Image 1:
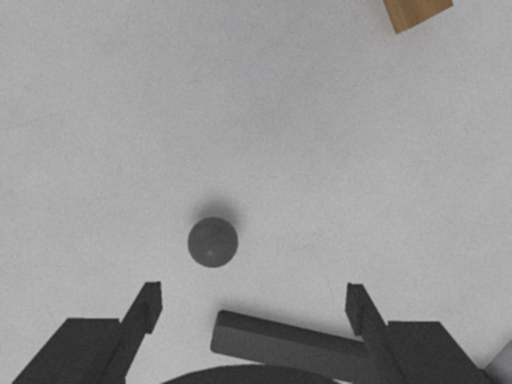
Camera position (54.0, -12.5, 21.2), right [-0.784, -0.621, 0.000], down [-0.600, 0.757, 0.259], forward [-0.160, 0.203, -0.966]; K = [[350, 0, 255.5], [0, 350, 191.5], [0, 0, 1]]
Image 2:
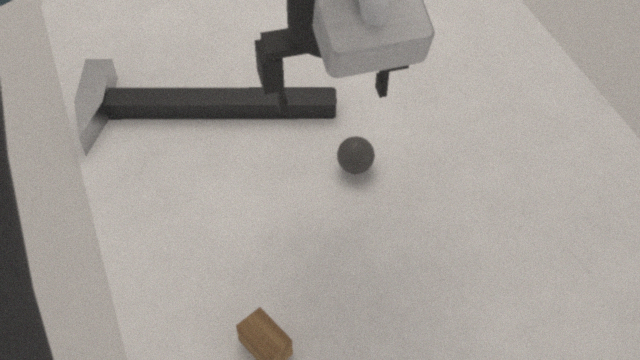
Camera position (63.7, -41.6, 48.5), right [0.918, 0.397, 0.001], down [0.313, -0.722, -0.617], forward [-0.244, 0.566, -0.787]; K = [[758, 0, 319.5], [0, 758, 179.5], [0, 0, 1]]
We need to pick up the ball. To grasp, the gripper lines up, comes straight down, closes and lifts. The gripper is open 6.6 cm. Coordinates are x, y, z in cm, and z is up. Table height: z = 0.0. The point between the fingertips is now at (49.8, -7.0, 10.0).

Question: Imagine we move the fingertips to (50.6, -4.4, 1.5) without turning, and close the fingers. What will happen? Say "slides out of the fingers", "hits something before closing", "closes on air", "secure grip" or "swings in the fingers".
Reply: secure grip
